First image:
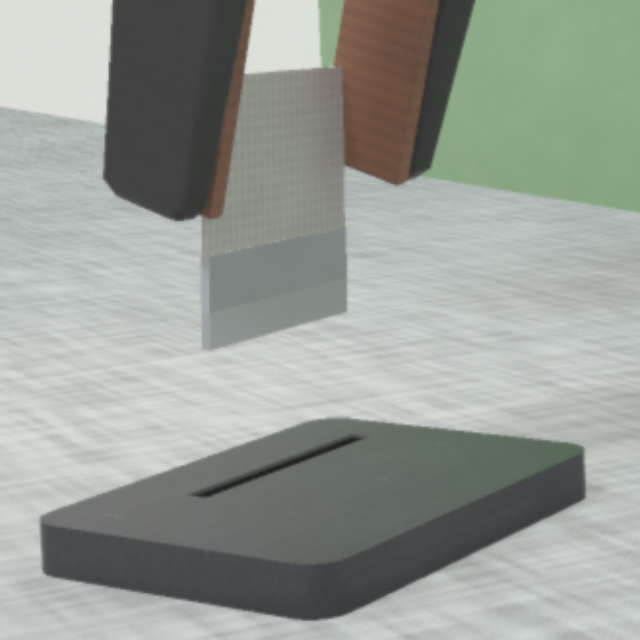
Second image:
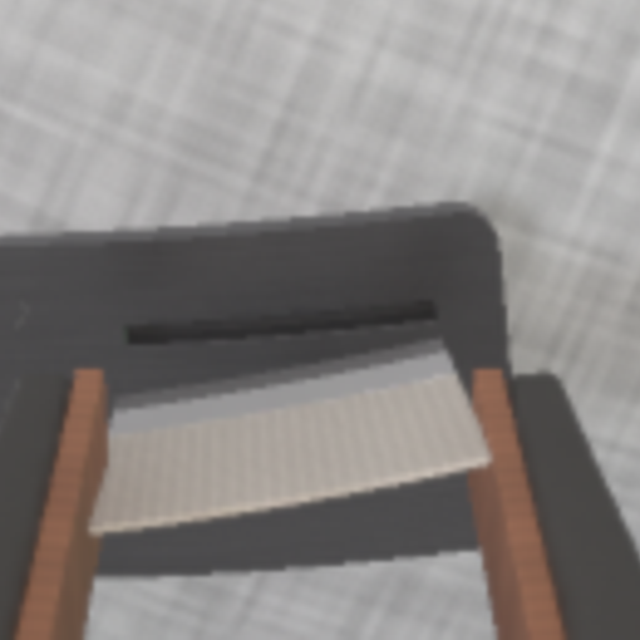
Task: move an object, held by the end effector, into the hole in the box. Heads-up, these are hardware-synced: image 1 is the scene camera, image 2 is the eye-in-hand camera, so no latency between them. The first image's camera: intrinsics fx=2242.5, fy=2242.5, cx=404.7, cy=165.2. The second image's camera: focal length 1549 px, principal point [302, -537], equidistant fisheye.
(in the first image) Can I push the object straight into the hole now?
No. Turn the object 5.7° clockwise, as seen from its back end. Then guide it straight in.
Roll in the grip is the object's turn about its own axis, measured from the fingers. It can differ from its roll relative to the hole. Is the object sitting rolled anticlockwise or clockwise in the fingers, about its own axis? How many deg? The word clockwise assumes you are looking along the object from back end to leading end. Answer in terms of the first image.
10.9° anticlockwise
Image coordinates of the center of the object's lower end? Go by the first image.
[278, 330]
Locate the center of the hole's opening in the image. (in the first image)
[283, 464]
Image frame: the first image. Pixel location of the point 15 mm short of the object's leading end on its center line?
[276, 195]
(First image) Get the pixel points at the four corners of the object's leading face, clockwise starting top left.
[202, 349], [338, 311], [346, 312], [211, 350]
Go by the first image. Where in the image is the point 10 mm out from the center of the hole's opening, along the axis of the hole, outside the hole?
[279, 376]
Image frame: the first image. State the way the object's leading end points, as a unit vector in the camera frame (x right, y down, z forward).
[0.01, 1.00, 0.09]
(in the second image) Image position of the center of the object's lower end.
[279, 375]
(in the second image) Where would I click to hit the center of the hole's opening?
[280, 327]
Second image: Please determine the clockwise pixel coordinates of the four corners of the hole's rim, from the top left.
[125, 327], [433, 302], [435, 321], [127, 346]
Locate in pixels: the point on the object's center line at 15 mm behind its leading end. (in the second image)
[285, 434]
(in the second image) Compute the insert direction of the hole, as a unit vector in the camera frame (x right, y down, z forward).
[-0.01, 0.26, 0.97]
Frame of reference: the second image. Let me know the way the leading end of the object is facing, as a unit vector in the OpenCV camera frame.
[-0.04, 0.25, 0.97]
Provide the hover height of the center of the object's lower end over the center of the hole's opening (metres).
0.0152
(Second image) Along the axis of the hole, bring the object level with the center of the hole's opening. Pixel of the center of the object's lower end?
[280, 328]
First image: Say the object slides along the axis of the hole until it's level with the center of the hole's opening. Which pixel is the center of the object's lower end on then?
[284, 464]
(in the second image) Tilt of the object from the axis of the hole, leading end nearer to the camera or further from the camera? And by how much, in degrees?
0.6° nearer
